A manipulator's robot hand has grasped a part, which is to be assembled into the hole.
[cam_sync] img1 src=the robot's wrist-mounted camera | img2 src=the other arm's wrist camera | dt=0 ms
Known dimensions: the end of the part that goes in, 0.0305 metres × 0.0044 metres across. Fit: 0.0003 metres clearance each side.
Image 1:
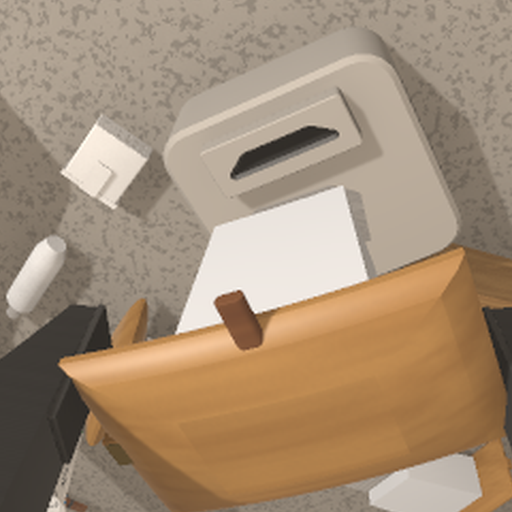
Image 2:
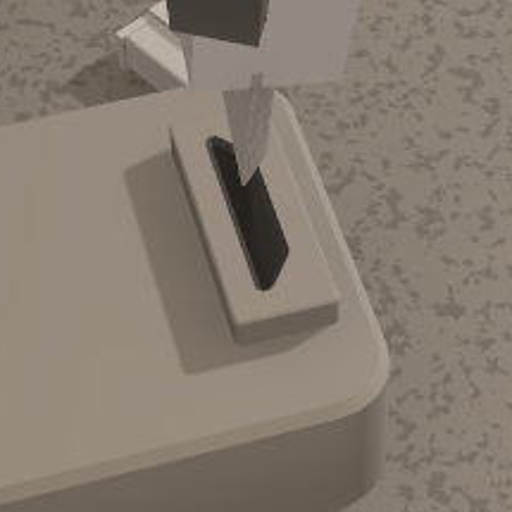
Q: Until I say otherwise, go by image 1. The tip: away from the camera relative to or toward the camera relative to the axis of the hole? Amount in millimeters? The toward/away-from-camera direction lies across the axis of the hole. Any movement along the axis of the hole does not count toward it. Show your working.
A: Image 1: tip at [295, 205], hole at [280, 150]
Image 2: tip at [239, 107], hole at [250, 208]
Let g be the gap along the axis, d the offset away from image 1's camera, and s the offset to the right in image 1
s ≈ 4.5 mm
In image 1 it looks 12.7 mm out along the axis: 0.47 g + 0.88 d - 0.02 s = 12.7
In image 2 it looks 14.6 mm out along the axis: 0.64 g + 0.21 d - 0.74 s = 14.6
Solving: g = 28.2 mm, d = -0.5 mm
Answer: Toward, 0.5 mm
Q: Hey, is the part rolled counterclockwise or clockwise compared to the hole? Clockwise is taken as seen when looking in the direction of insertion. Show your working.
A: Across its tip, its midline runs from [240, 222] to [352, 185]
Matched to the hole, that would run from [242, 227] to [350, 181]
So it's rolled about 6° clockwise
Answer: Clockwise
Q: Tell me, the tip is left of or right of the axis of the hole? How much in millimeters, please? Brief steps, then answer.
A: Tip at [295, 205], hole at [280, 150]
Gap along the axis ≈ 28.0 mm
Pushed straight in, it lands at [297, 149]
Its miss has a component of 16.6 px right
Scale that way ≈ 3.67 px/mm
Offset = 16.6 / 3.67 = 4.5 mm
Answer: Right, 4.5 mm
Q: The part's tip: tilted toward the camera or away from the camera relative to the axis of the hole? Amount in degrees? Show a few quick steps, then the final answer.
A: If it were straight, the part would be seen about 33° from end-on
It's seen about 27° from end-on
Its tail end leans 33 - 27 = 6° toward the camera, so its tip points away from the camera
Answer: Away, 6 deg
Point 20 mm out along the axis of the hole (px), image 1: [277, 187]
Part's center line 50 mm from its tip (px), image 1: [295, 338]
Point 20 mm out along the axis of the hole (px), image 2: [246, 122]
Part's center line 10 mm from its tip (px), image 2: [244, 60]
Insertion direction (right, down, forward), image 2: [0.01, 0.65, 0.76]
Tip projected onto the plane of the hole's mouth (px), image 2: [246, 230]
